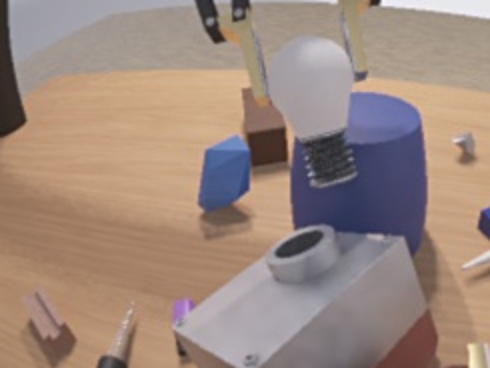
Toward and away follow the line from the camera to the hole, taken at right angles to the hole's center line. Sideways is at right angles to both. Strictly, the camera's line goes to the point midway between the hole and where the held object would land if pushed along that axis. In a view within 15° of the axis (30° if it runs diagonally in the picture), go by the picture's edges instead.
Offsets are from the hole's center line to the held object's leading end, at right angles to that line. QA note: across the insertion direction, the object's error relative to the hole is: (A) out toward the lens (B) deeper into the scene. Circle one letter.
B
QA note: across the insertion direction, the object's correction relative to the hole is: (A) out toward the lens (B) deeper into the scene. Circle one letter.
A
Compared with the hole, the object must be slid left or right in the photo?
Left
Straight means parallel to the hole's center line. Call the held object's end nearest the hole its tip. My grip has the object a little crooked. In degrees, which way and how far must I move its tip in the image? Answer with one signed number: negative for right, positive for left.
-6°
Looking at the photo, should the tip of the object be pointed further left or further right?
It should be pointed further right.
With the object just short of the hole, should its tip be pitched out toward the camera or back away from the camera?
Back away from the camera
